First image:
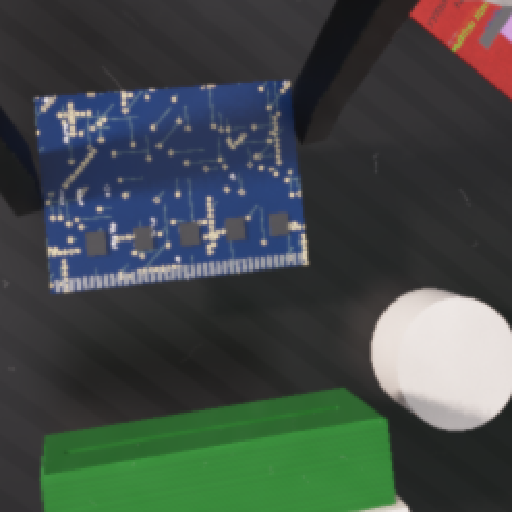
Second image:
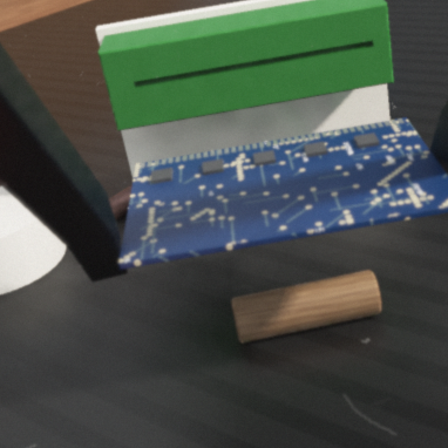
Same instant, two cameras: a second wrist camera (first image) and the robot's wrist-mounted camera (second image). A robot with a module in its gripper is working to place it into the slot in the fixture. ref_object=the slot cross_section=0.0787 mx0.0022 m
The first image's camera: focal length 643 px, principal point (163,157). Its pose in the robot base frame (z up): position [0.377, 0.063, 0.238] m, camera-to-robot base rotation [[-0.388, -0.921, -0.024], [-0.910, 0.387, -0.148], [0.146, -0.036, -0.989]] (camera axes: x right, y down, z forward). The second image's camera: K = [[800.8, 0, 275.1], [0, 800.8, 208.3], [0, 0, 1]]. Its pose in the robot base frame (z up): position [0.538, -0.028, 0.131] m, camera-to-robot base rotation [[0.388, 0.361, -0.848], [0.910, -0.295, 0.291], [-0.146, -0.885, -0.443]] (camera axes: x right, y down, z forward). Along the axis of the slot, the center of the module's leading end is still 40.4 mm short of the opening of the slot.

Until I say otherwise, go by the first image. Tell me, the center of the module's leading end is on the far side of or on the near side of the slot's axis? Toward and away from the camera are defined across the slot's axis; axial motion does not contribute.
Far side
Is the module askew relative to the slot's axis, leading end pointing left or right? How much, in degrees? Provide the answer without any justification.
0.8° left
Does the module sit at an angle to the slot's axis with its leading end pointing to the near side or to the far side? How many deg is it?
0.1° to the near side
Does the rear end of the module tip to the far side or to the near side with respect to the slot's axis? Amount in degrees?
0.1° to the far side
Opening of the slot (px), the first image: (205,429)
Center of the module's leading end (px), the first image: (182,278)
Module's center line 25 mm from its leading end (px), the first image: (175,195)
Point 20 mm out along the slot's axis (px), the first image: (197,357)
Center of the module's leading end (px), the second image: (271,142)
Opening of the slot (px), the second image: (254,64)
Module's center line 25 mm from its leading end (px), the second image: (280,177)
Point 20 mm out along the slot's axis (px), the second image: (259,82)
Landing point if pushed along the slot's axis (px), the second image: (259,99)
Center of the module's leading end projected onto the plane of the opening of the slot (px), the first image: (196,413)
